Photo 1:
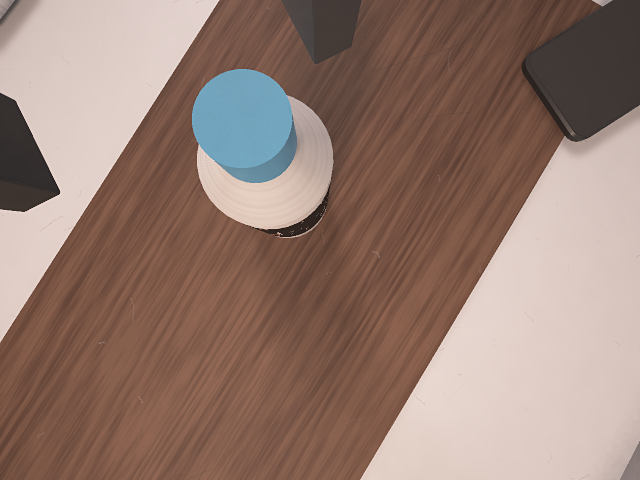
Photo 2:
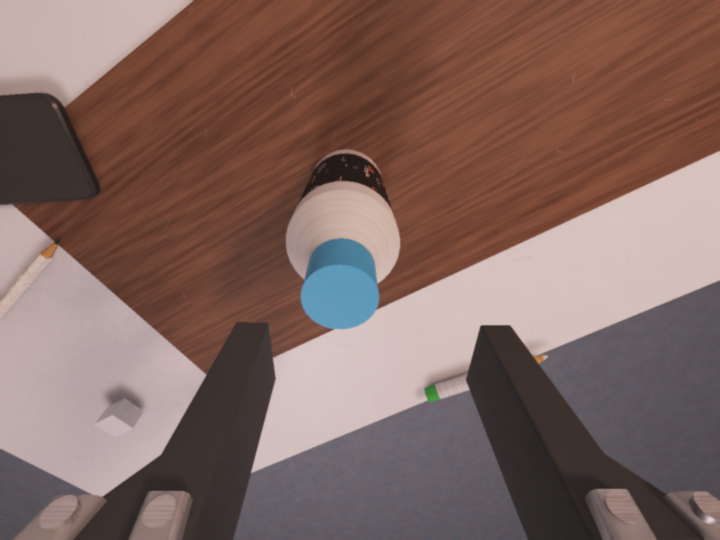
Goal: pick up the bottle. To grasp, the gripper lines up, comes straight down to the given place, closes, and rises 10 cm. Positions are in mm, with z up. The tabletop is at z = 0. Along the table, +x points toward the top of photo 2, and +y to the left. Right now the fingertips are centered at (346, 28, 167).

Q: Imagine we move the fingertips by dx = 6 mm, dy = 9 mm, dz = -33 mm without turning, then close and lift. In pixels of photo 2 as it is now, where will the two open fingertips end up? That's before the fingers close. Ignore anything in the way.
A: (264, 280) and (425, 282)

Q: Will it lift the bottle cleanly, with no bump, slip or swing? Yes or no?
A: Yes

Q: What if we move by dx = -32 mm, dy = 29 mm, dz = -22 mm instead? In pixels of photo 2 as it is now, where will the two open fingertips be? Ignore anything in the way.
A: (223, 374) and (374, 375)

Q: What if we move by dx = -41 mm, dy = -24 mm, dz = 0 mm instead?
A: (351, 433) and (517, 433)

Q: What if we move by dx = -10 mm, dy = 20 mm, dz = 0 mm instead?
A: (214, 376) and (407, 378)

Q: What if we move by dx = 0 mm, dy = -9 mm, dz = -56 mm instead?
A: (317, 265) and (452, 268)

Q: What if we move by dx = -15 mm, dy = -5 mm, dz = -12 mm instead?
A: (297, 359) and (467, 360)

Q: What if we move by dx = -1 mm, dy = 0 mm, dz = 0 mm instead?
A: (272, 354) and (472, 356)

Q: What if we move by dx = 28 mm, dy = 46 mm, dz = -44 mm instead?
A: (167, 217) and (331, 221)
